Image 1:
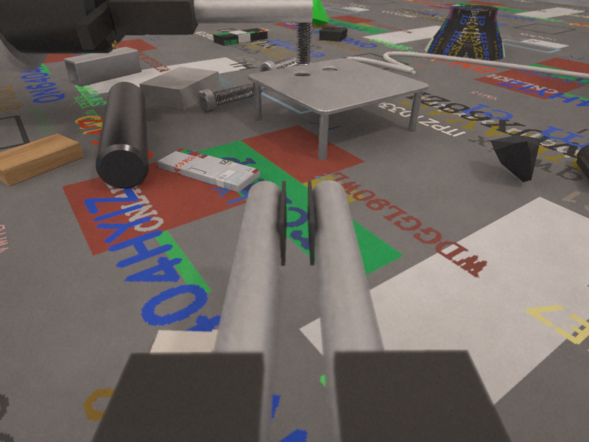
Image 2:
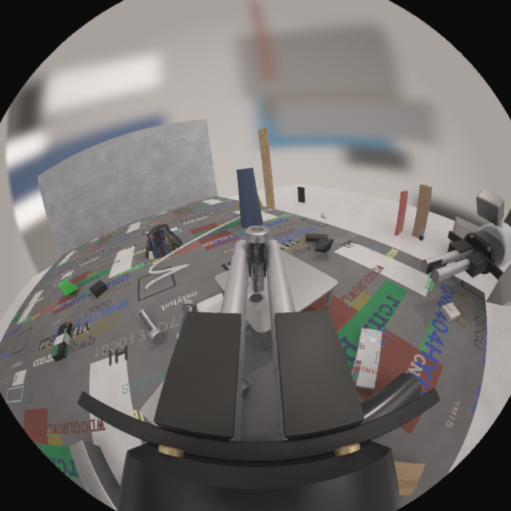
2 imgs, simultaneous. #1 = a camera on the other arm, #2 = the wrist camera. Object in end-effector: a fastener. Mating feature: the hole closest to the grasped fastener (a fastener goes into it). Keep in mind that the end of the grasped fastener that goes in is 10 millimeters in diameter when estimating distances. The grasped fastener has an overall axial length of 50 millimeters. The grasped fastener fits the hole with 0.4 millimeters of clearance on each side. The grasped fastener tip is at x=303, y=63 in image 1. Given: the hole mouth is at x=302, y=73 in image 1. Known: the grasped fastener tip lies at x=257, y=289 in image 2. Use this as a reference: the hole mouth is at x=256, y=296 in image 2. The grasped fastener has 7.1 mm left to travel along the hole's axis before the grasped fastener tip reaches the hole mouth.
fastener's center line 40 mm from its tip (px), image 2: x=257, y=242
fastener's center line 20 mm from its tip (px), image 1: x=304, y=30
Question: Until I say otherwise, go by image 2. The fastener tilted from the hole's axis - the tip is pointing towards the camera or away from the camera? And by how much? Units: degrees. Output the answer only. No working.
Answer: away, 1°
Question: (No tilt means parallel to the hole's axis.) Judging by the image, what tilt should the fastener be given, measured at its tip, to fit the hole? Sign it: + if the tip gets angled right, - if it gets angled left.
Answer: 6°
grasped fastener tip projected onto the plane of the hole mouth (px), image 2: x=258, y=296
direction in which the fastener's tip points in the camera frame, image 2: [0.01, 0.87, 0.50]
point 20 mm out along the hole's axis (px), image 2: x=253, y=276
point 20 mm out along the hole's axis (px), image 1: x=303, y=41
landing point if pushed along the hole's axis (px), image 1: x=303, y=74
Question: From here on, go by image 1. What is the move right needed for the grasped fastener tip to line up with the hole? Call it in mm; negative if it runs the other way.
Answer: -0.5
